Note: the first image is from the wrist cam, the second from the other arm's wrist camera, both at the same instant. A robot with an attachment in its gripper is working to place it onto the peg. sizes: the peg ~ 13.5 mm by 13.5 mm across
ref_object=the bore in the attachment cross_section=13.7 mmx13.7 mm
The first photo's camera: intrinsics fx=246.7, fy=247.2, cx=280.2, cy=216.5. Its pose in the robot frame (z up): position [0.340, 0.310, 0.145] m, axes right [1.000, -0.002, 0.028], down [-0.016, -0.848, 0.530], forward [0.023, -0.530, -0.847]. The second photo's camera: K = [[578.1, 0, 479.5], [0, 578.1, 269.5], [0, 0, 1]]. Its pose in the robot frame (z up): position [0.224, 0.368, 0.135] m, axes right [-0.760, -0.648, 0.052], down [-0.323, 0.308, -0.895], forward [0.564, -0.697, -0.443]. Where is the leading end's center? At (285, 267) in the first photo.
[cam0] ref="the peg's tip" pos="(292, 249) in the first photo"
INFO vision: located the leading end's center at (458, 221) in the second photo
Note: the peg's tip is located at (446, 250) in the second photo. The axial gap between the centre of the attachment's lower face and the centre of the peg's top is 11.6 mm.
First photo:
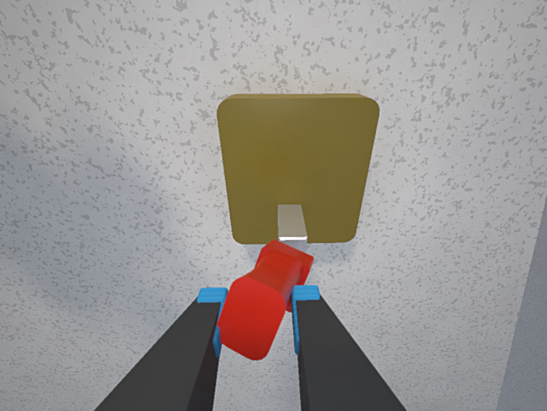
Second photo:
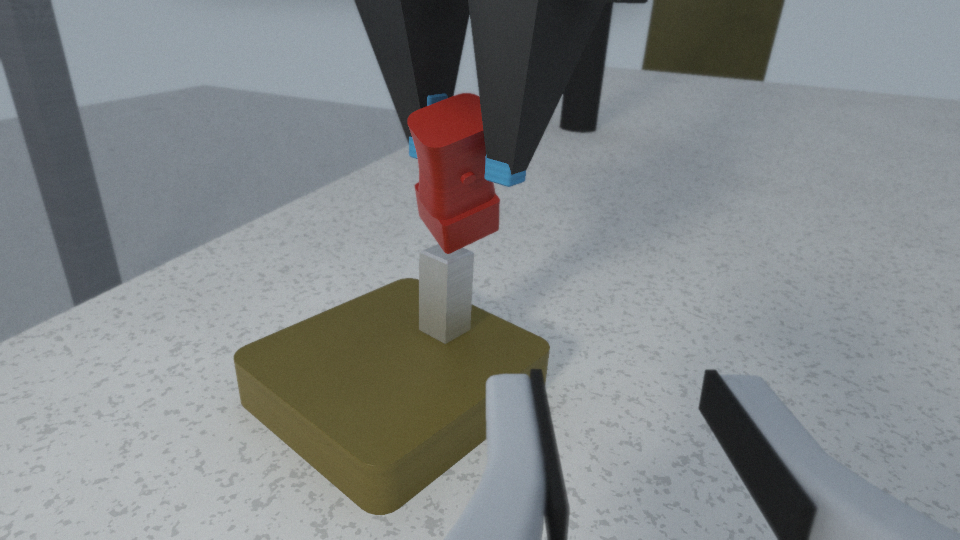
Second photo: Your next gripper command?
Swing the attachment's rear end 4 degrees to the right and 29 degrees away from the viewer, pivoting on its leading end. Twist it 18 degrees anticlockwise, as seen from its rear end. Move the attachment 3.7 mm to the left and 2.1 mm away from the viewer. Then guide it straight on.
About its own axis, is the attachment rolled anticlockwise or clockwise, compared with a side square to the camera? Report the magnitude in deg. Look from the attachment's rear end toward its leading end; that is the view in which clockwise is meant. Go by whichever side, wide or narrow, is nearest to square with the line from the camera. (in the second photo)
27 degrees anticlockwise
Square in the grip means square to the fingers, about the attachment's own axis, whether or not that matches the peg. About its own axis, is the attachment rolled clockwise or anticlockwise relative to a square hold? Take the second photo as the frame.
Clockwise
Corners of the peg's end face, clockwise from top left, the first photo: (280, 240), (305, 239), (304, 258), (280, 258)
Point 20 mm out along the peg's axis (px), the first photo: (296, 280)
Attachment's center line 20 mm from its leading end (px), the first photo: (273, 285)
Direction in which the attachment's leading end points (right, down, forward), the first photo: [0.25, -0.12, 0.96]
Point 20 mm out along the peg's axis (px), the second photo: (448, 195)
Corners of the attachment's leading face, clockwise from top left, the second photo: (417, 214), (469, 190), (500, 229), (446, 255)
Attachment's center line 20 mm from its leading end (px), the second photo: (455, 180)
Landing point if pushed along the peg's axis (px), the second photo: (457, 253)
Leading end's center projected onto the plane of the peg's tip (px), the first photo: (284, 251)
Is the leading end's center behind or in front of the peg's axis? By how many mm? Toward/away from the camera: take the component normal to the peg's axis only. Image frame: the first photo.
0.5 mm behind
